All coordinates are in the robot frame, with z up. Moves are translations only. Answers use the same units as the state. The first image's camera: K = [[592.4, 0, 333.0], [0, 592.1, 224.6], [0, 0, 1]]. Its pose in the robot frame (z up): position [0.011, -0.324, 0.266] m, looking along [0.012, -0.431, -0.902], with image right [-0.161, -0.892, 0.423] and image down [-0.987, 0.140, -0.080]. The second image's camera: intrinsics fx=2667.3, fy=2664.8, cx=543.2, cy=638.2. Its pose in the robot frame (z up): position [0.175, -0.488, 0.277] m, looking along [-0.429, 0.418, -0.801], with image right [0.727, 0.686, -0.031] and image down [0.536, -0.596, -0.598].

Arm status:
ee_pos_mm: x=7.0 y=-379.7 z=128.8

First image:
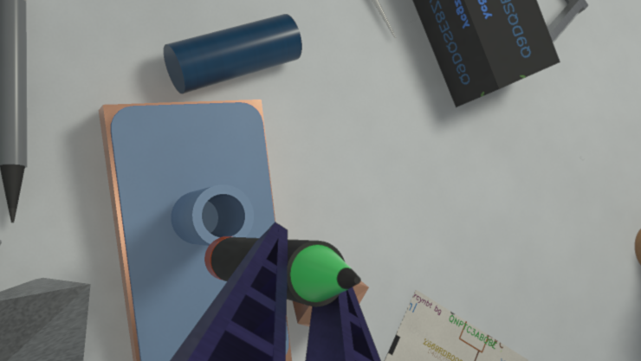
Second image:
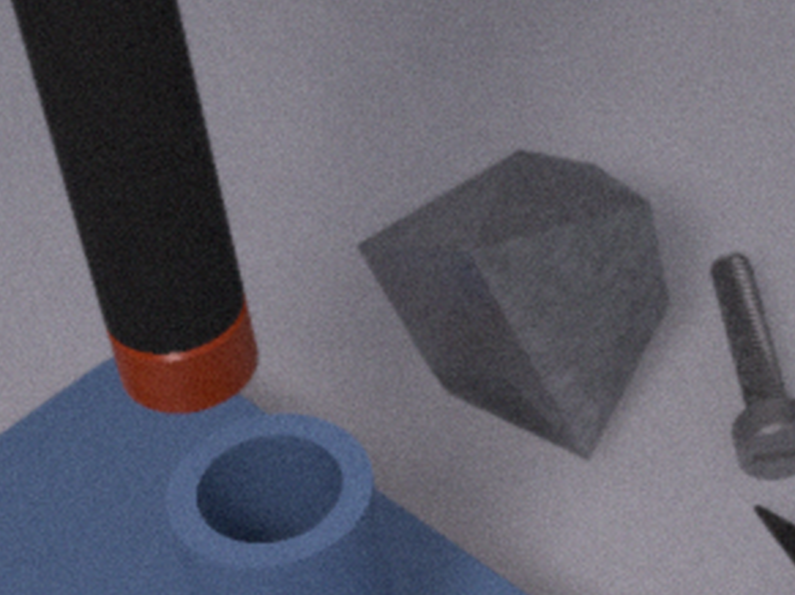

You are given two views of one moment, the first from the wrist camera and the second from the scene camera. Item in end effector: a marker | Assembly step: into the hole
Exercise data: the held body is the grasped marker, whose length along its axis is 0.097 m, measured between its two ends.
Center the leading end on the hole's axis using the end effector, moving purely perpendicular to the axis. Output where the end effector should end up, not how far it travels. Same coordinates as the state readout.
x=21.4 y=-382.9 z=129.9
